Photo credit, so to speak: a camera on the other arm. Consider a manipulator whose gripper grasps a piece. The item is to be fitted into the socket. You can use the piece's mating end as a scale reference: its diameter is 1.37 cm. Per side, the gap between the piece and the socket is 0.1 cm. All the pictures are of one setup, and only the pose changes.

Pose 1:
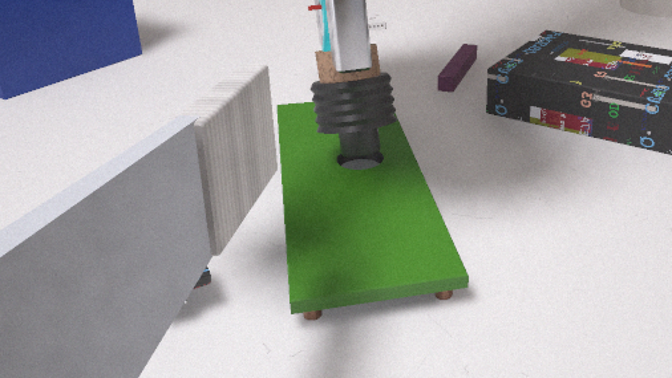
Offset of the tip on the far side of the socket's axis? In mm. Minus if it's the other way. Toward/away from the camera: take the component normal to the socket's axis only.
-4.5
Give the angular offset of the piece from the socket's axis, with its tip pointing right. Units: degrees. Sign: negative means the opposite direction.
6
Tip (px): x=361, y=152
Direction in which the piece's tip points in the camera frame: [0.12, 0.98, 0.16]

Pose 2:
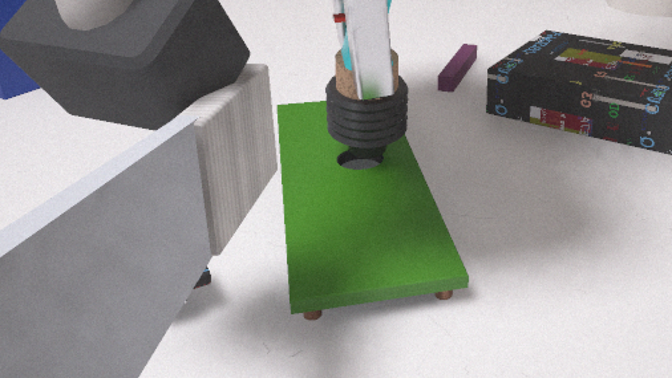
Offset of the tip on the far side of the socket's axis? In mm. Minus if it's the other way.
2.4
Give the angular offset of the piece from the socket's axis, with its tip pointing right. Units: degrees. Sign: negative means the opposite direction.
-2
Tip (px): x=367, y=147
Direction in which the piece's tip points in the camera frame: [-0.06, 0.84, 0.54]

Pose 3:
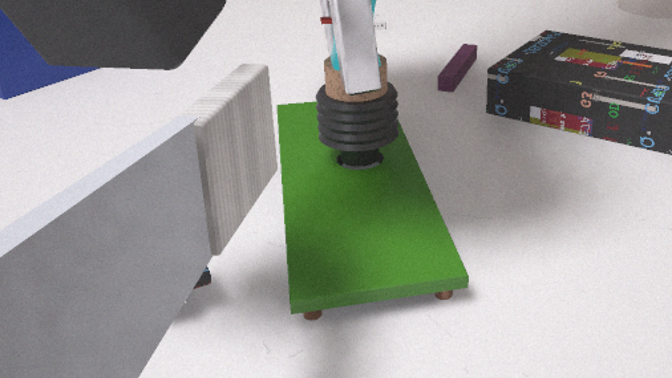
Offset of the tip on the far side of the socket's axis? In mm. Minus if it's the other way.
0.0
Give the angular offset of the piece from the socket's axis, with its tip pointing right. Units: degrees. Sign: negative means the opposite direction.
0
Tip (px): x=360, y=158
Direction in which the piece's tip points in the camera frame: [-0.01, 0.91, 0.41]

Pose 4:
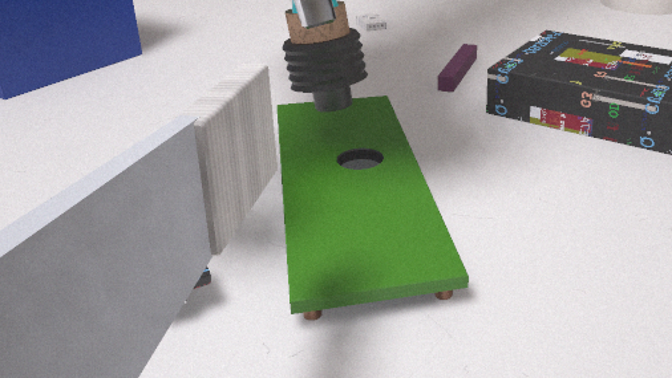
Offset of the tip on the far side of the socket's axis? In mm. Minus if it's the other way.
14.6
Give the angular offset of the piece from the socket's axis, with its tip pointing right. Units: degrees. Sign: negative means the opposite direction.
7
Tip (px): x=334, y=106
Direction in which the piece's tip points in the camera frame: [0.13, 0.94, 0.32]

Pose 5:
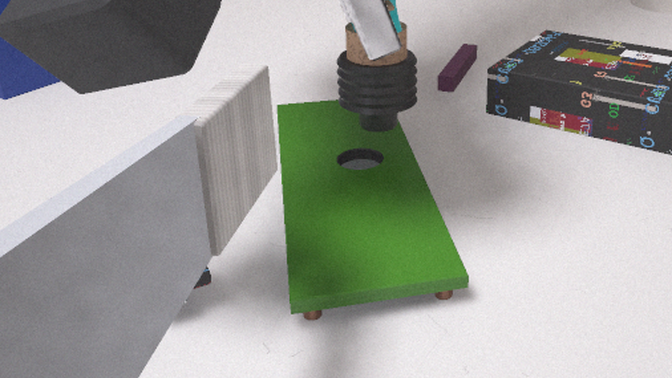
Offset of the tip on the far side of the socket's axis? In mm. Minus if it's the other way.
7.2
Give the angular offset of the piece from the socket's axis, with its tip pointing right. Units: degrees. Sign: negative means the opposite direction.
-1
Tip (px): x=378, y=124
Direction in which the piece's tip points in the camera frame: [-0.02, 0.92, 0.40]

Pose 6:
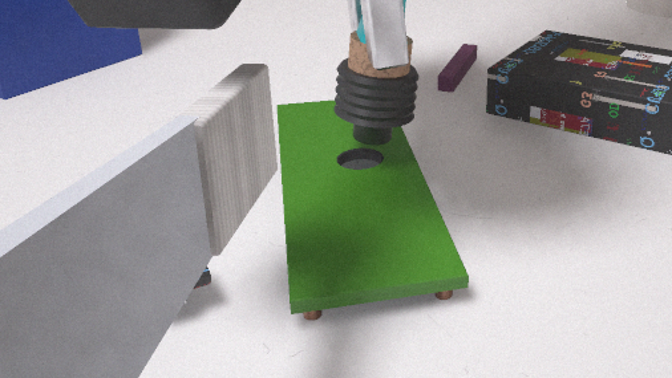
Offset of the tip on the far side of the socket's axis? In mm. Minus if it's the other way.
0.7
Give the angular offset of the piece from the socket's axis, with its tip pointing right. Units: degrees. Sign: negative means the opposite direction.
-7
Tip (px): x=371, y=137
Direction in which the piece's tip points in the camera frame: [-0.13, 0.92, 0.37]

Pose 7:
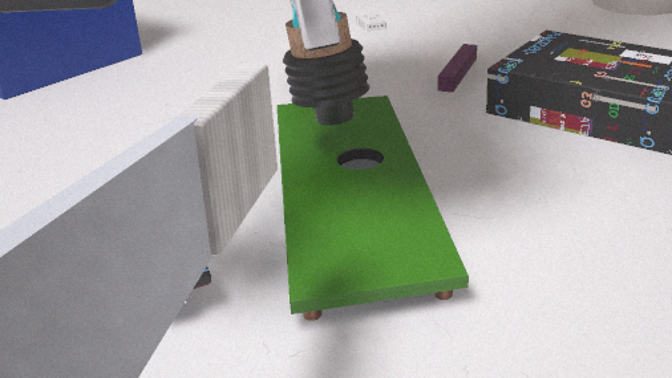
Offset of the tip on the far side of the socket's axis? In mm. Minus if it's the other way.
9.4
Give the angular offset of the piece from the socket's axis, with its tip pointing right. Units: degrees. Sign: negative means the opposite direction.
7
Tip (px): x=335, y=118
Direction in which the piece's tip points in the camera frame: [0.12, 0.92, 0.37]

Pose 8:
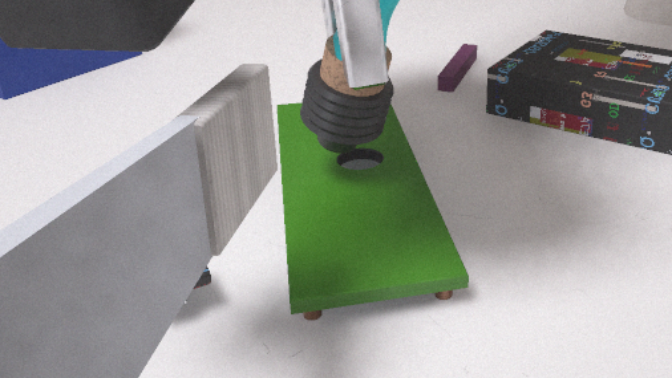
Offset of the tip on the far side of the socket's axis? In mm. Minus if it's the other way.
-7.0
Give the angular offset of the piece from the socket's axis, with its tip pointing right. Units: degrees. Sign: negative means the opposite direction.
-14
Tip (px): x=337, y=141
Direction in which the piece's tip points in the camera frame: [-0.28, 0.79, 0.54]
